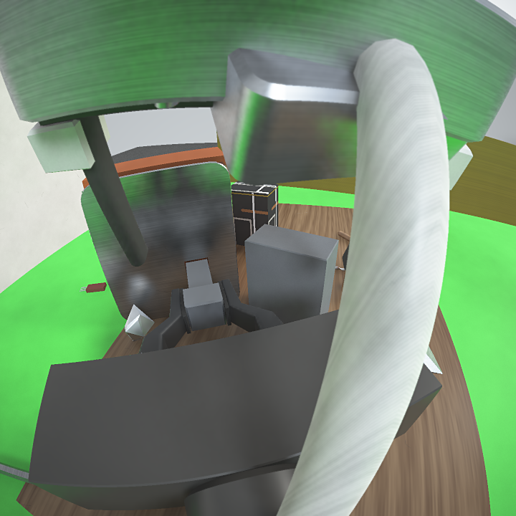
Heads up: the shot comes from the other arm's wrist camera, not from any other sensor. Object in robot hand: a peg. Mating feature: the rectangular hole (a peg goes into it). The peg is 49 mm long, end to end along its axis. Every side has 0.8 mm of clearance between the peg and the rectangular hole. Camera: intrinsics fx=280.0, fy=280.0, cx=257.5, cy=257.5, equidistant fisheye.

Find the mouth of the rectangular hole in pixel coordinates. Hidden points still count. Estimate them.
[197, 265]
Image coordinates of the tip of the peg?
[197, 265]
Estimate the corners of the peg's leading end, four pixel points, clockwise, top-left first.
[185, 262], [207, 259], [208, 268], [187, 272]
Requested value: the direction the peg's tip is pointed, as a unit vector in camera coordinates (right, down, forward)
[-0.27, -0.54, 0.79]
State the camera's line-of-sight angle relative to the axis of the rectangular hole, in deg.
33 degrees
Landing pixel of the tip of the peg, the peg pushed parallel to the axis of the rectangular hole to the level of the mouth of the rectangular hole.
[197, 265]
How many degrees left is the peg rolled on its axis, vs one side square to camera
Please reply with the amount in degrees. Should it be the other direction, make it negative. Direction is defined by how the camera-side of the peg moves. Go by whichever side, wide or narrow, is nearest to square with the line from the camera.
1
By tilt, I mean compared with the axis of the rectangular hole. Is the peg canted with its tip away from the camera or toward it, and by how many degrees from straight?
Tip toward the camera, 2°
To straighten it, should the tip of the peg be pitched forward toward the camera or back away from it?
The tip should be pitched back away from the camera.
